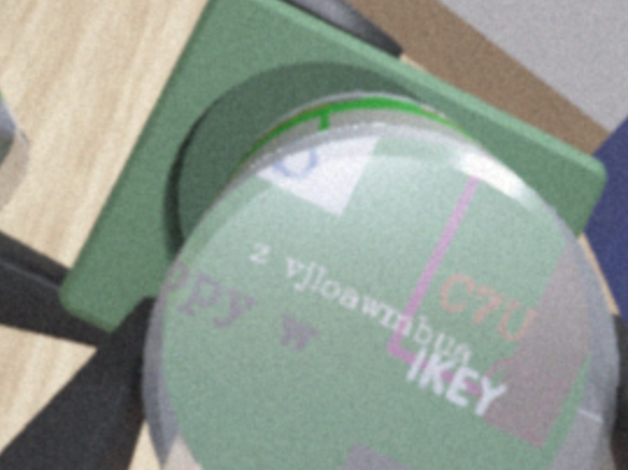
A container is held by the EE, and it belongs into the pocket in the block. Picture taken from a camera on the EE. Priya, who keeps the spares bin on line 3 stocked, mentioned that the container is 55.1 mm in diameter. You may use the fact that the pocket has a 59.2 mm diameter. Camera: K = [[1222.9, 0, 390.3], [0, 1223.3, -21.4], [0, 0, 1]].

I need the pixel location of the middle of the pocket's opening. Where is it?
[318, 217]

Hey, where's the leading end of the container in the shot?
[363, 238]

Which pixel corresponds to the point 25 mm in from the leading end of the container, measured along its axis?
[367, 265]

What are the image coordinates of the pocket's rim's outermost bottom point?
[318, 374]

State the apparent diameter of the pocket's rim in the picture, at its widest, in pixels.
314

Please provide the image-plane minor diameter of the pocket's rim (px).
308

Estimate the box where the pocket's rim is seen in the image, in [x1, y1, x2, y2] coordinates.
[162, 61, 472, 374]

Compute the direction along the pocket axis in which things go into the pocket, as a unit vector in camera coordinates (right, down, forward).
[-0.05, 0.03, 1.00]

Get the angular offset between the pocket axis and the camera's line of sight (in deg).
9.2

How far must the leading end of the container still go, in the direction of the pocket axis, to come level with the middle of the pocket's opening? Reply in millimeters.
Unclear from nearly end-on: probably 0 to 25 mm. A look from the side would help.

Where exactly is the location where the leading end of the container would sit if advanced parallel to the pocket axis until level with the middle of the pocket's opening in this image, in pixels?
[363, 235]

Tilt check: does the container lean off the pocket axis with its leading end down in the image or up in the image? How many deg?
0.0 degrees

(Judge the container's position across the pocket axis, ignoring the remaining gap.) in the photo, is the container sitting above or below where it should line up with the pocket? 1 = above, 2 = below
2

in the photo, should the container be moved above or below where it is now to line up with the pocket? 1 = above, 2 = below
1
